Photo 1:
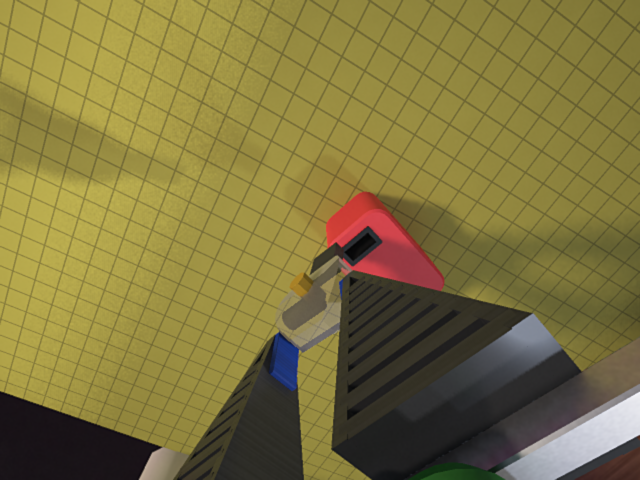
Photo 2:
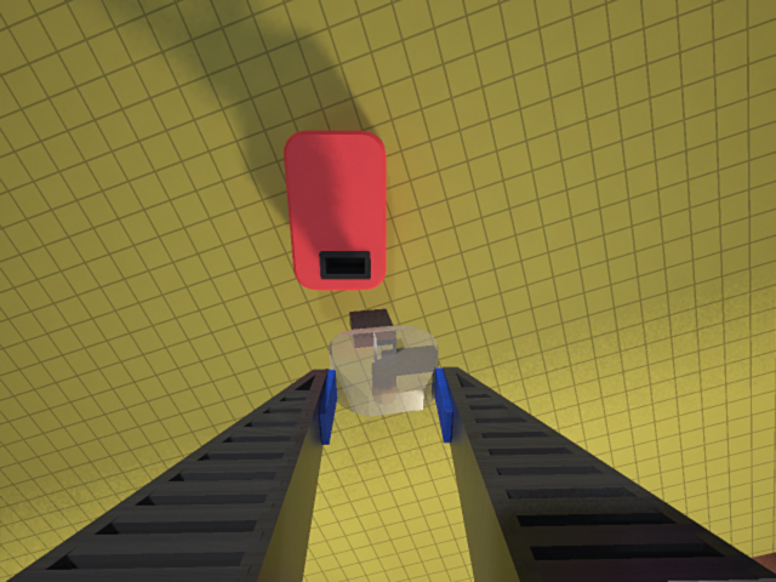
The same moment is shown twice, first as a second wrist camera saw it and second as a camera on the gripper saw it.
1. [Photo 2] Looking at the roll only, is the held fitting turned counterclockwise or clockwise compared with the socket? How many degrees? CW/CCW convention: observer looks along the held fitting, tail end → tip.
counterclockwise, 1°

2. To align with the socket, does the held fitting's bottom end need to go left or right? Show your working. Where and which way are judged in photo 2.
Tip at [367, 315], socket at [345, 265]
Gap along the axis ≈ 21.3 mm
Pushed straight in, it lands at [369, 298]
Its miss has a component of 29.4 px right
Scale that way ≈ 2.02 px/mm
Offset = 29.4 / 2.02 = 14.6 mm
Answer: left

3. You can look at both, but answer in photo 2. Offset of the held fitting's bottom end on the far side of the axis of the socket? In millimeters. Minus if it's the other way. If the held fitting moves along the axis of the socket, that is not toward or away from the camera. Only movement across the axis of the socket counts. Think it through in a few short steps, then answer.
Photo 2: tip at [367, 315], socket at [345, 265]
Photo 1: tip at [328, 253], socket at [360, 247]
Let g be the gap along the axis, d the offset away from photo 2's camera, and s the offset to the right in photo 2
s ≈ 14.6 mm
In photo 2 it looks 18.9 mm out along the axis: 0.31 g + 0.94 d - 0.11 s = 18.9
In photo 1 it looks -1.8 mm out along the axis: 0.4 g - 0.9 d + 0.2 s = -1.8
Solving: g = 21.4 mm, d = 14.8 mm
Answer: 14.8

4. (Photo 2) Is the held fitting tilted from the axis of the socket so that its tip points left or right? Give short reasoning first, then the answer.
Tip at [367, 315]
50 mm back along its center line: [388, 377]
If it were straight, that would be at [362, 377]
The difference has a component of 25.1 px right
At about 2.93 px/mm, that's 25.1 / 2.93 = 8.6 mm
Its tail end leans asin(8.6 / 50) = 10° that way, so its tip points left
Answer: left

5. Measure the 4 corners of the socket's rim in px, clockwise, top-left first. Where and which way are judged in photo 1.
[344, 252], [367, 232], [376, 241], [353, 261]

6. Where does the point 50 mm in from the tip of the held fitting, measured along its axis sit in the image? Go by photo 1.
[316, 312]

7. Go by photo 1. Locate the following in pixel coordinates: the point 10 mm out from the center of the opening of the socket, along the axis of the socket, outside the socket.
[362, 253]

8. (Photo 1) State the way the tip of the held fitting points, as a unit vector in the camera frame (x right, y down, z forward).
[0.12, -0.45, 0.88]

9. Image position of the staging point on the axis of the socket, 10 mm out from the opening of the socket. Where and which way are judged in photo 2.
[343, 272]

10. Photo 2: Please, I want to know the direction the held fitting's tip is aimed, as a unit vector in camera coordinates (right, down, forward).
[-0.18, -0.36, 0.91]

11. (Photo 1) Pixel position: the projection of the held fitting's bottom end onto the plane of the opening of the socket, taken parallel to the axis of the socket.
[327, 239]

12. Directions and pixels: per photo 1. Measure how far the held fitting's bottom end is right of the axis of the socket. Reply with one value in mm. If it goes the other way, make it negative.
-18.6
